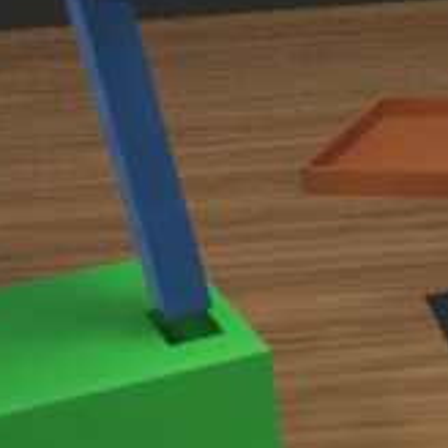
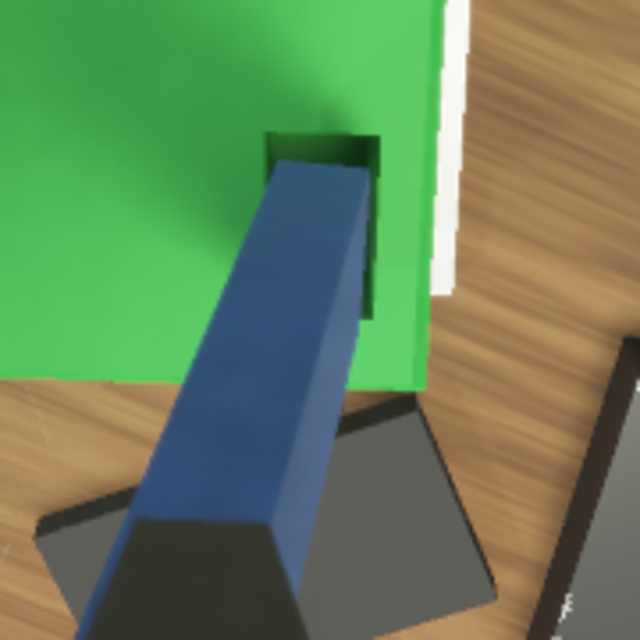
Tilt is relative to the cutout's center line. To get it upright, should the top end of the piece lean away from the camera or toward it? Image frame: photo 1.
away
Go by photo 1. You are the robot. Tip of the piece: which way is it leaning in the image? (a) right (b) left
a
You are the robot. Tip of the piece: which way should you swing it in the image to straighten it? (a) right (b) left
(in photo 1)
b
